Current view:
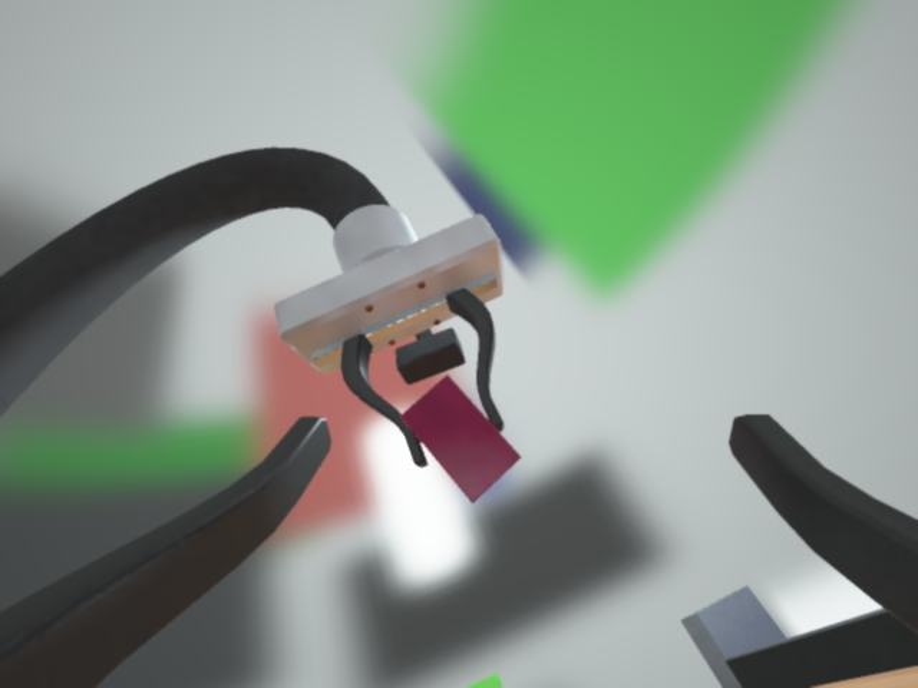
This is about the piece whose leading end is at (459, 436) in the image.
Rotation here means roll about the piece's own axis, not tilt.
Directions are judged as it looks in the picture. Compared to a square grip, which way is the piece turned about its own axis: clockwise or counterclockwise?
Counterclockwise

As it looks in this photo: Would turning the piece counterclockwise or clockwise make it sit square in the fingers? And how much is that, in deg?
Clockwise, 17°
